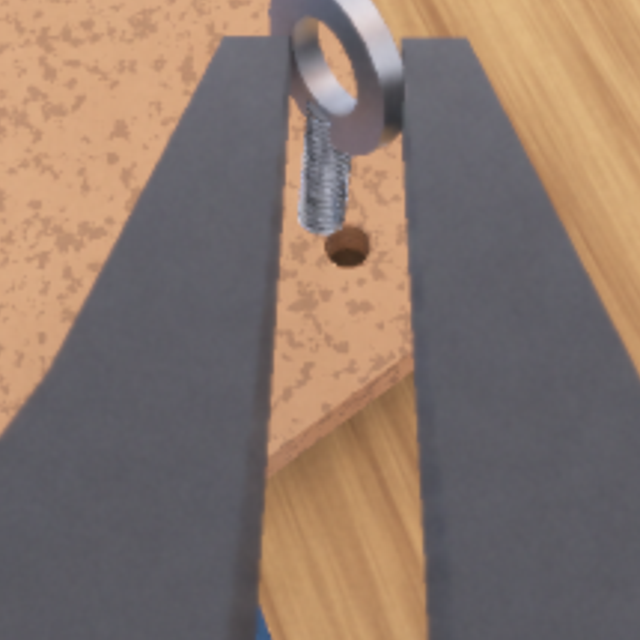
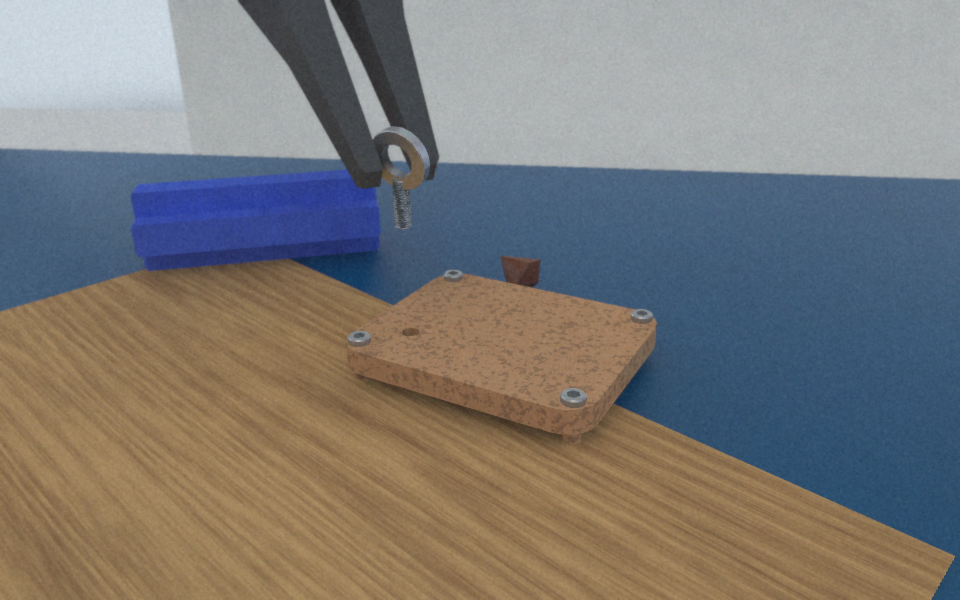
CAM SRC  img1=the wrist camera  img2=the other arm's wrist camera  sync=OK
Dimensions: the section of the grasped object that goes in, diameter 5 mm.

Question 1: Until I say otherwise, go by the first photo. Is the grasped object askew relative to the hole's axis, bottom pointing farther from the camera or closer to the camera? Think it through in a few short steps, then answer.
Bottom at (321, 217)
20 mm back along its center line: (335, 76)
If it were straight, that would be at (319, 122)
The difference has a component of 49.5 px farther from the camera
At about 9.52 px/mm, that's 49.5 / 9.52 = 5.2 mm
Its top leans asin(5.2 / 20) = 15° that way, so its bottom points closer to the camera
Final answer: Closer
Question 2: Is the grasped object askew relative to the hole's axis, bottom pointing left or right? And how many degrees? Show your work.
Bottom at (321, 217)
20 mm back along its center line: (335, 76)
If it were straight, that would be at (319, 122)
The difference has a component of 15.9 px right
At about 10.78 px/mm, that's 15.9 / 10.78 = 1.5 mm
Its top leans asin(1.5 / 20) = 4° that way, so its bottom points left
Final answer: 4° left
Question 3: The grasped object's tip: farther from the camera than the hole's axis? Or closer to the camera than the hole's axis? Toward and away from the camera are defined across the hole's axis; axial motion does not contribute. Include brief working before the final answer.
The first photo: bottom at (321, 217), hole at (347, 245)
The second photo: bottom at (402, 224), hole at (410, 331)
Let g be the gap along the axis, d the offset away from the first photo's camera, and s the offset to the right in the first photo
s ≈ -2.9 mm
In the first photo it looks 2.7 mm out along the axis: 0.41 g + 0.91 d + 0.02 s = 2.7
In the second photo it looks 31.3 mm out along the axis: 0.89 g - 0.43 d - 0.14 s = 31.3
Solving: g = 29.7 mm, d = -10.4 mm
Final answer: Closer
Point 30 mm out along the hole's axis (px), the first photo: (348, 124)
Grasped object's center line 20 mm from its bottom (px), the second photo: (400, 165)
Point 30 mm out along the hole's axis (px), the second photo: (404, 236)
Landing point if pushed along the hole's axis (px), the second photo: (407, 315)
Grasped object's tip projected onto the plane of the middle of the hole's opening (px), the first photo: (323, 328)
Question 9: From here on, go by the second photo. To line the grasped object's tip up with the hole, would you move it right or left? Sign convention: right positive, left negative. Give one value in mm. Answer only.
0.5
